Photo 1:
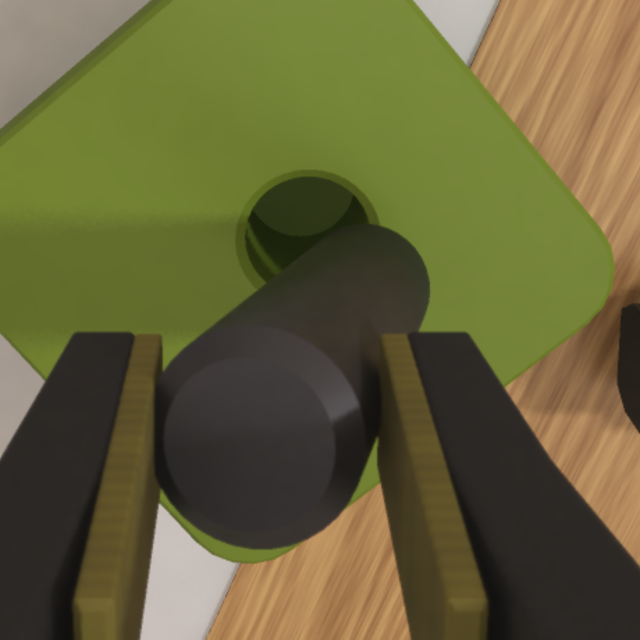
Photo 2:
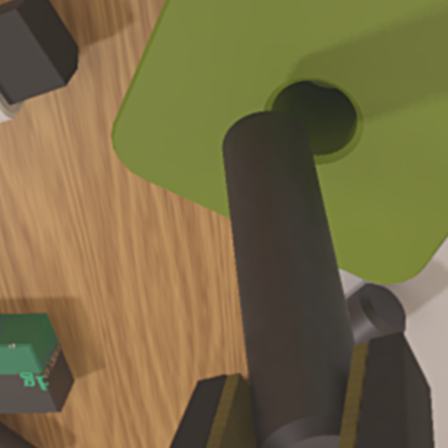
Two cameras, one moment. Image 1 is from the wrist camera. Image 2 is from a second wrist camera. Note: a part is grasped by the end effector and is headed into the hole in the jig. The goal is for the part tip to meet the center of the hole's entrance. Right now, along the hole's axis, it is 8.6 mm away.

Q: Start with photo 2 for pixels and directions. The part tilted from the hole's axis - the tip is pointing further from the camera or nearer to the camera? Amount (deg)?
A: 0.8° nearer

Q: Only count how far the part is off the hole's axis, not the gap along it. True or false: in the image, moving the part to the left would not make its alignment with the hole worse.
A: False

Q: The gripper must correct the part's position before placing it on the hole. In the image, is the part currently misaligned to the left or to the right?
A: To the left
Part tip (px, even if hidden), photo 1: (367, 285)
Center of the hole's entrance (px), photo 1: (308, 240)
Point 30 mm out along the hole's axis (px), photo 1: (319, 319)
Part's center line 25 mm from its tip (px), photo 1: (341, 320)
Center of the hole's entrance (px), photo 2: (313, 122)
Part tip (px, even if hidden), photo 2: (265, 140)
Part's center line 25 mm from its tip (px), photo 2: (279, 225)
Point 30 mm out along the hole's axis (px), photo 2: (291, 209)
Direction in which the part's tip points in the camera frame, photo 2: [-0.20, -0.68, 0.71]
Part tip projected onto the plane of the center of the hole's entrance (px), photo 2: (272, 118)
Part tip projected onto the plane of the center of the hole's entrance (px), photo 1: (361, 264)
